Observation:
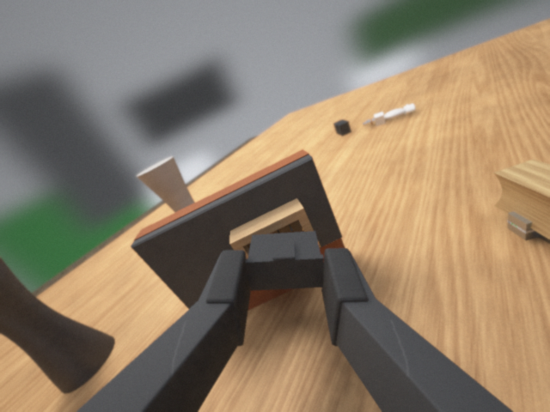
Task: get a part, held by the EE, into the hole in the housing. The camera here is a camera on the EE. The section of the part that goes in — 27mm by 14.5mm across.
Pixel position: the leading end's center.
[284, 245]
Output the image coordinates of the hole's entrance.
[277, 245]
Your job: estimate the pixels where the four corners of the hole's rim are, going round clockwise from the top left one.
[242, 246], [298, 219], [310, 244], [257, 269]
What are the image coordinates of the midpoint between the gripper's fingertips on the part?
[285, 271]
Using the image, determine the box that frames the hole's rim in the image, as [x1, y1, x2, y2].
[242, 219, 310, 269]
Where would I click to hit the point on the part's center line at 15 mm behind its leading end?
[285, 270]
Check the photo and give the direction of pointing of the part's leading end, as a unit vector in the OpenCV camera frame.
[0.02, -0.49, 0.87]
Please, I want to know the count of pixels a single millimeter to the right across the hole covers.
2.2
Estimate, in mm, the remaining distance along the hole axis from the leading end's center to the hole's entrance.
3.2 mm
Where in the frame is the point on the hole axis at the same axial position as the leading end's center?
[278, 249]
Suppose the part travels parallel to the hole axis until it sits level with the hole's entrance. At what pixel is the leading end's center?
[283, 242]
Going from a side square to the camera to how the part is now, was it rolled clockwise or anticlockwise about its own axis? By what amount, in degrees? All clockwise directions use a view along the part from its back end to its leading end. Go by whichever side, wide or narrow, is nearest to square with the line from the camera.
Anticlockwise, 3 degrees
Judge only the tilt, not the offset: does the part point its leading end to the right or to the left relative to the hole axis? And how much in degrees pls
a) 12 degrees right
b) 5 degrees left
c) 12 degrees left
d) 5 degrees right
a
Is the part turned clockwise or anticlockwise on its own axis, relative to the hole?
Clockwise
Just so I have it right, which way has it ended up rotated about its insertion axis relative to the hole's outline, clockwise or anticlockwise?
Clockwise
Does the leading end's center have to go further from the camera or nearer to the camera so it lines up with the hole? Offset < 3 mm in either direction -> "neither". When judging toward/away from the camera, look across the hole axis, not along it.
neither
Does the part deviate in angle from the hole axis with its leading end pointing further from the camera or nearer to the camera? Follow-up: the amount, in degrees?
Nearer, 2 degrees
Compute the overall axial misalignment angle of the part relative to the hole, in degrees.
12 degrees
